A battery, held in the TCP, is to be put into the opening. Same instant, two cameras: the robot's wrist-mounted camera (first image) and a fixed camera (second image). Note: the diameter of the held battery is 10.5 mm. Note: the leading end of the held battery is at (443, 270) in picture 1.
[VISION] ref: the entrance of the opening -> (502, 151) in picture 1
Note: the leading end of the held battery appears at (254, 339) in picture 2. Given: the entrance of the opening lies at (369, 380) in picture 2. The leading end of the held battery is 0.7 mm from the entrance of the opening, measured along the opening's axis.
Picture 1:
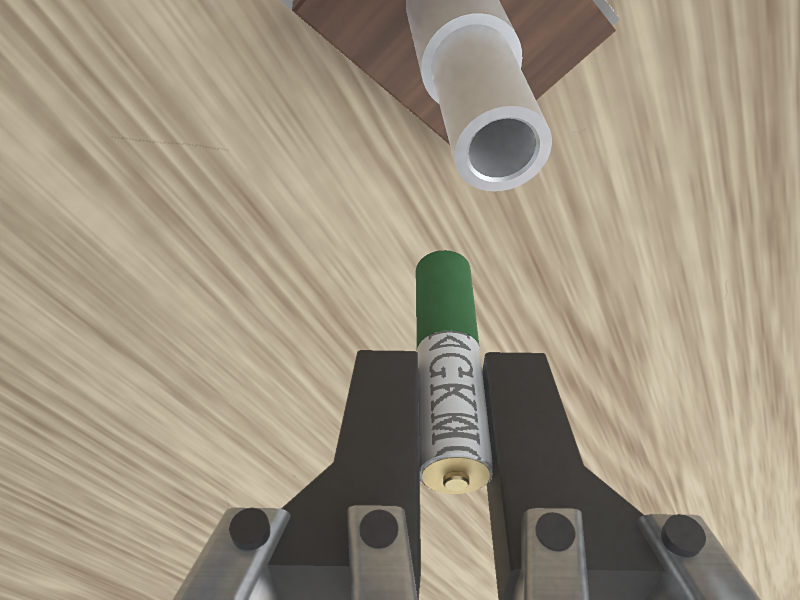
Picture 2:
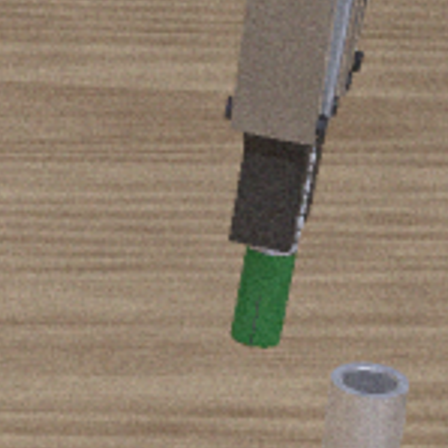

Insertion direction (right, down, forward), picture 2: [-0.04, 0.88, 0.47]
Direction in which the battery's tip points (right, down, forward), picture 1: [0.01, -0.69, 0.73]
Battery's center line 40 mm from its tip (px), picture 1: (454, 451)
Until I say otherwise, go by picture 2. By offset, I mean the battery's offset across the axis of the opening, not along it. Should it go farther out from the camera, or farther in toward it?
Farther in toward the camera, 11.0 mm.
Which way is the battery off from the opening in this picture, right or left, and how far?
Left, 24.5 mm
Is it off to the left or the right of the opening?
left
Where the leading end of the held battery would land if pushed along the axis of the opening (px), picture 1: (442, 267)
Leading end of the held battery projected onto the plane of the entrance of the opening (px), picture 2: (254, 342)
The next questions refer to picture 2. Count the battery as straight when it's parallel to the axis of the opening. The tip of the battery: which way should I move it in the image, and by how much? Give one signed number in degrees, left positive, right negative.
-3°
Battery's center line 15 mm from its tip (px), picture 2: (267, 273)
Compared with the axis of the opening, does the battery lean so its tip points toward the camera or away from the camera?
Toward
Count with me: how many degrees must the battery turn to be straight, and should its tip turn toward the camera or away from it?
5 degrees, away from the camera.
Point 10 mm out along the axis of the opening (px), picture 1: (516, 187)
